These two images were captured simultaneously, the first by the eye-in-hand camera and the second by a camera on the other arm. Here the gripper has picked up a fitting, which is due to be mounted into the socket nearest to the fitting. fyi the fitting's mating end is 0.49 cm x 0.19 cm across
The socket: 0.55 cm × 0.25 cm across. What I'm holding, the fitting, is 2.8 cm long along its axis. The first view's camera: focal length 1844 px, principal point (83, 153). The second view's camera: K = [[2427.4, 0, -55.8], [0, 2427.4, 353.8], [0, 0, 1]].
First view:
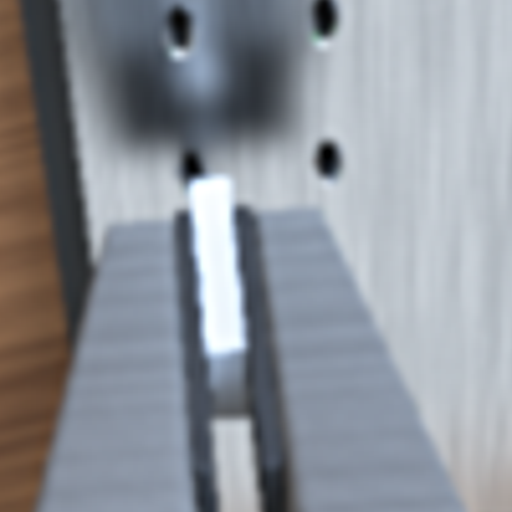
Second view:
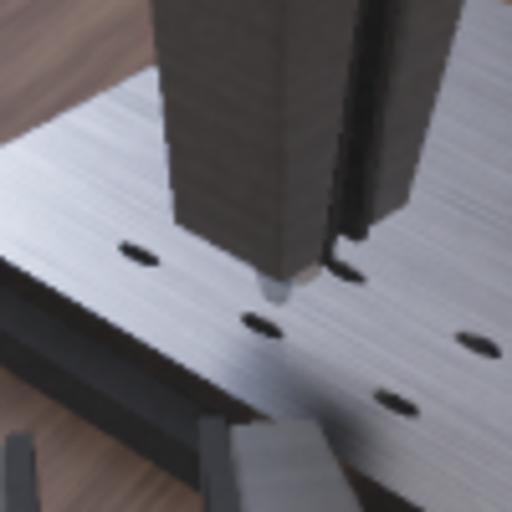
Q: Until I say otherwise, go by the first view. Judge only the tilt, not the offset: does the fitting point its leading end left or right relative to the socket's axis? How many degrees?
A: 0°
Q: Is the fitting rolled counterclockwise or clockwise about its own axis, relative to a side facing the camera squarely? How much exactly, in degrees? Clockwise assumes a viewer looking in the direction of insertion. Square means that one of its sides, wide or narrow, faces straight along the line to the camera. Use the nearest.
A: Hard to tell from this view: somewhere between 13° clockwise and 20° counterclockwise. I'd look again from closer, or from another side.
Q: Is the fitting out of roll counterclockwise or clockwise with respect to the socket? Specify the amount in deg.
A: Hard to tell from this view: probably between 13° clockwise and 17° counterclockwise. A closer look or another angle would help.
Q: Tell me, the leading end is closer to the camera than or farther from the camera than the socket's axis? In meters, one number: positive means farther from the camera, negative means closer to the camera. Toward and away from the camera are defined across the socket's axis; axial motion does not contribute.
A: -0.0002
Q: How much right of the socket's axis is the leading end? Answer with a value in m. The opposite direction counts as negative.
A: 0.0016
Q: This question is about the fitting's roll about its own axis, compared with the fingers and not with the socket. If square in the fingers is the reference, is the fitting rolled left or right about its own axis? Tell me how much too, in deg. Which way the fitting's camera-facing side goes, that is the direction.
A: Hard to tell from this view: probably between 21° left and 9° right. A closer look or another angle would help.
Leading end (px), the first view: (209, 185)
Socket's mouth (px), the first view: (192, 173)
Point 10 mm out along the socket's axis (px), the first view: (197, 237)
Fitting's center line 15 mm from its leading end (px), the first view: (219, 285)
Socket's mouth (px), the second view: (262, 325)
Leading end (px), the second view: (272, 300)
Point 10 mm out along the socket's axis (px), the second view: (270, 248)
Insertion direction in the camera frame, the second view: [0.00, 0.79, 0.62]
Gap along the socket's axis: 0.0023 m
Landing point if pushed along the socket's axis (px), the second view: (270, 317)
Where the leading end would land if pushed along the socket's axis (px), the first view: (207, 170)
